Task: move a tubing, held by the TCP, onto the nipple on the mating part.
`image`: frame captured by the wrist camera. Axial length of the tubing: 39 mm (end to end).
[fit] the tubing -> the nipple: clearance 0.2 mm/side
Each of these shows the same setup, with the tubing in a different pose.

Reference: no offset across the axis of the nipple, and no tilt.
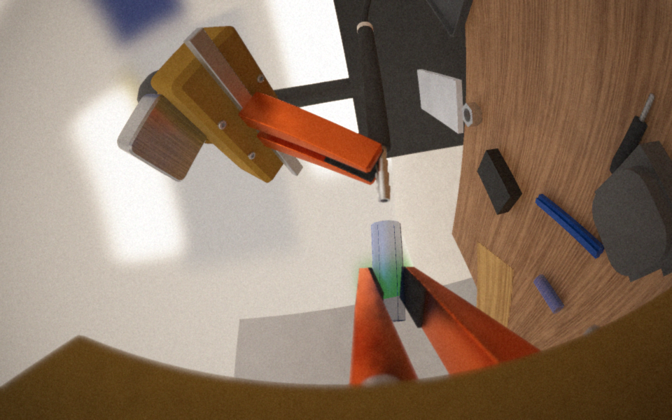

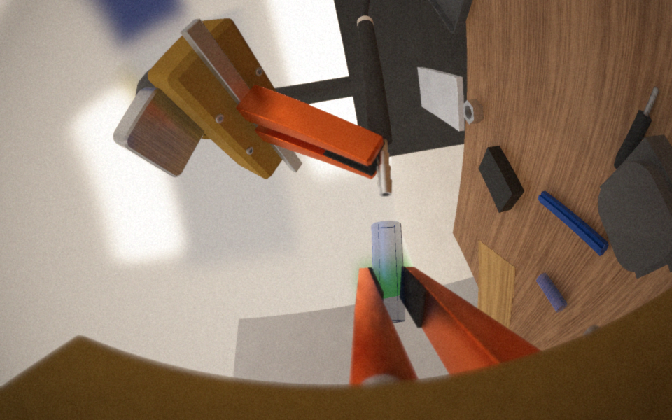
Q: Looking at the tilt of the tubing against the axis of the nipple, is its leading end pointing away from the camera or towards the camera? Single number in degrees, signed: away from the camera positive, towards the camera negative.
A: -1.8

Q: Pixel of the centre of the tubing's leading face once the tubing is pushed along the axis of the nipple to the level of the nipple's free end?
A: [384, 198]

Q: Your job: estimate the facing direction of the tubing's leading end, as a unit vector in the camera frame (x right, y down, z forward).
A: [0.00, -0.95, 0.32]

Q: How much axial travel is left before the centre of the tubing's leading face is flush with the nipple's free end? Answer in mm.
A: 11.7 mm
